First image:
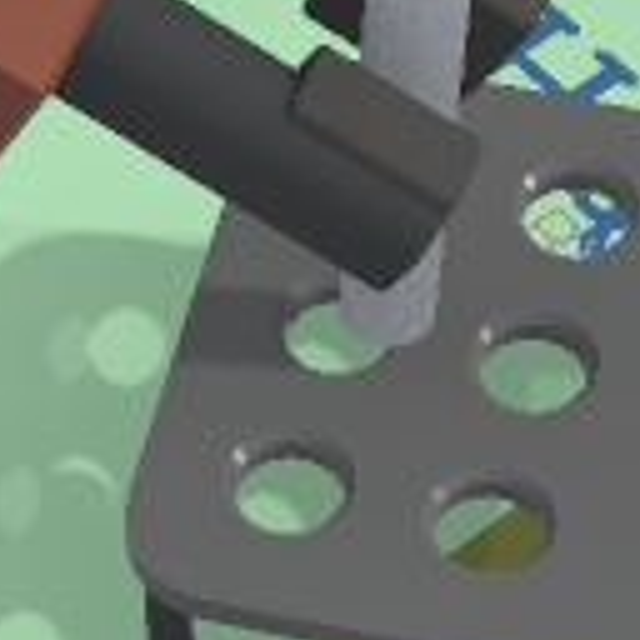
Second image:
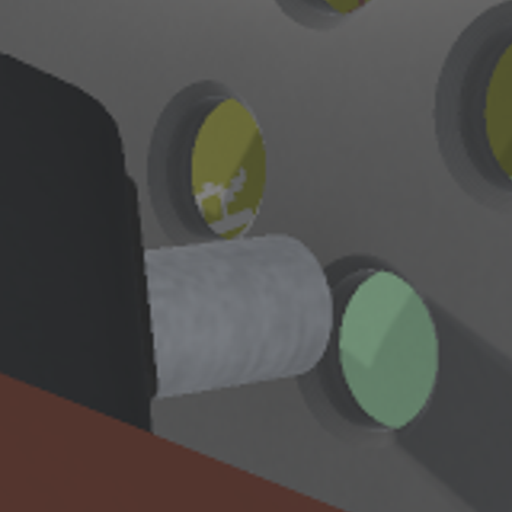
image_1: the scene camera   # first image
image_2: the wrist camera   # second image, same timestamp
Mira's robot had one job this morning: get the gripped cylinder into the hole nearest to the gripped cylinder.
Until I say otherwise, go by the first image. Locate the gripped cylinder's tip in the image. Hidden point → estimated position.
x=385, y=319

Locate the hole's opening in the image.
x=338, y=323

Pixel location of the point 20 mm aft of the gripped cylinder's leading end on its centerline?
x=399, y=179

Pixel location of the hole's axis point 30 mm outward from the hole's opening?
x=339, y=136

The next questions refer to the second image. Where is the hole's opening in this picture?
x=362, y=351

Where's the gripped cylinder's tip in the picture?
x=297, y=303

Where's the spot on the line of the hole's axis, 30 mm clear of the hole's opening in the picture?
x=16, y=377

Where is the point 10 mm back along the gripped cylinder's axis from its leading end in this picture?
x=183, y=319

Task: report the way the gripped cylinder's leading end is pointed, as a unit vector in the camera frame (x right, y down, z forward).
[0.88, -0.11, 0.46]

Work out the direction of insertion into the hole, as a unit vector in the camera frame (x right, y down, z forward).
[0.84, -0.03, 0.55]

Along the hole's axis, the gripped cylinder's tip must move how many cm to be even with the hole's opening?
0.23 cm

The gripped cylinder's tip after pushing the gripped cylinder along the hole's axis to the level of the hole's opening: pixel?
x=320, y=301

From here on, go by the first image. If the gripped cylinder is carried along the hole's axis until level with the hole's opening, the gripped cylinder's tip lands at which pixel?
x=385, y=333

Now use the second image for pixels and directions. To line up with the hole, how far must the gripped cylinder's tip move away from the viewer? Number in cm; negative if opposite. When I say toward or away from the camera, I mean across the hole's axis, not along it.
-0.36

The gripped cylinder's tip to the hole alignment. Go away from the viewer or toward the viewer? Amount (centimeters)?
0.36 cm toward

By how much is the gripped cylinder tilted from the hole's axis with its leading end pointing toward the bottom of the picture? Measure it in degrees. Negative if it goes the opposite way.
-4

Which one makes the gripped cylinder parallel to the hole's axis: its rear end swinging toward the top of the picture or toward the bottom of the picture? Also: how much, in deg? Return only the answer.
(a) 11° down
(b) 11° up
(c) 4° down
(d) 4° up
d

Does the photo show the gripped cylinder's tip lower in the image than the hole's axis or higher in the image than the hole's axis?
Higher

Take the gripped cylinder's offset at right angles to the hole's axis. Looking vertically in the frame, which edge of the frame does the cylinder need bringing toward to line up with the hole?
The bottom edge

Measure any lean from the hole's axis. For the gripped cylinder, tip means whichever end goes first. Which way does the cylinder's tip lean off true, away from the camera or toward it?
Toward
